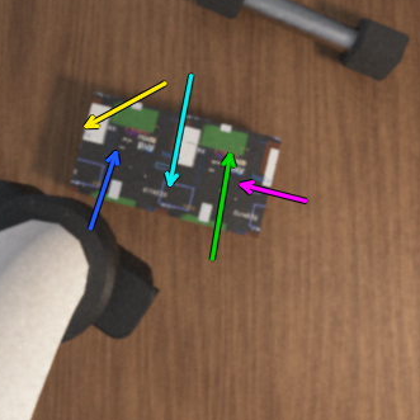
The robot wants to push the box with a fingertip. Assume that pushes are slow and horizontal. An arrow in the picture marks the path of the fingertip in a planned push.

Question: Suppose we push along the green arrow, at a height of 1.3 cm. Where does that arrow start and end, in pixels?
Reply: From [212, 259] to [230, 154]

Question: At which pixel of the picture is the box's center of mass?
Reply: [174, 166]

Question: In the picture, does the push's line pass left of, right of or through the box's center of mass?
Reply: Right of it

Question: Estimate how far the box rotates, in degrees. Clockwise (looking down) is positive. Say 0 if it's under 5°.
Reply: -38
